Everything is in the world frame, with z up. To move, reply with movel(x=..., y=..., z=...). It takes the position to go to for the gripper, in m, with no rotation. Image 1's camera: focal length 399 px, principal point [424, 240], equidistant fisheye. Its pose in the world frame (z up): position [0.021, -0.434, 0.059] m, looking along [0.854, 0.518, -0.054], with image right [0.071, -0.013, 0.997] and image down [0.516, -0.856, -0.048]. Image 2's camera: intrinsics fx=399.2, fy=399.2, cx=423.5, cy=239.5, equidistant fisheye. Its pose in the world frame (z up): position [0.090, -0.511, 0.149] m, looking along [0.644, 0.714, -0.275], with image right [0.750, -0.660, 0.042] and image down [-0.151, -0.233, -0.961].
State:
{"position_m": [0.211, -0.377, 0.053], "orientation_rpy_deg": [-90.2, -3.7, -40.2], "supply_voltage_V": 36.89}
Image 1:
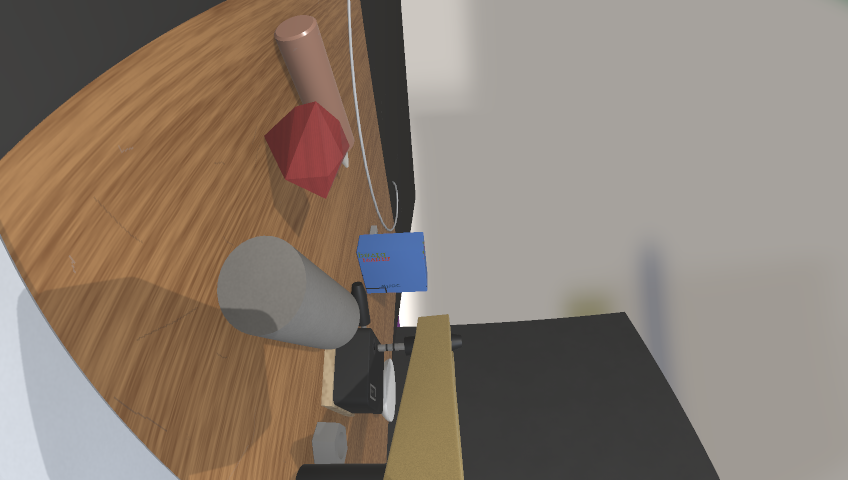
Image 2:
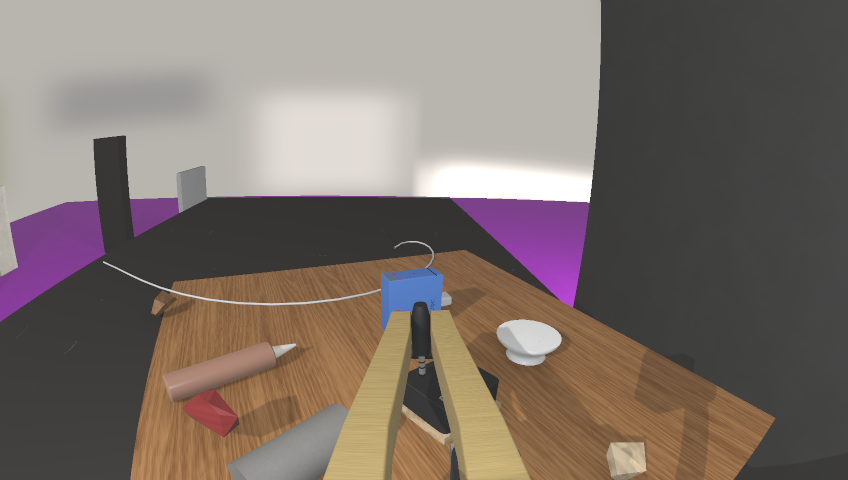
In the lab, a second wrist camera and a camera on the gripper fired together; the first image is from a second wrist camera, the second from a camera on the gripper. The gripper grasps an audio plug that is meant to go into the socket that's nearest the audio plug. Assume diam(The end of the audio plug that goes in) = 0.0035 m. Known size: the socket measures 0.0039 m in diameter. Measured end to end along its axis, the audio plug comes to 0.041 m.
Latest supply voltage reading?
36.89 V

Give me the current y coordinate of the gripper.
-0.377
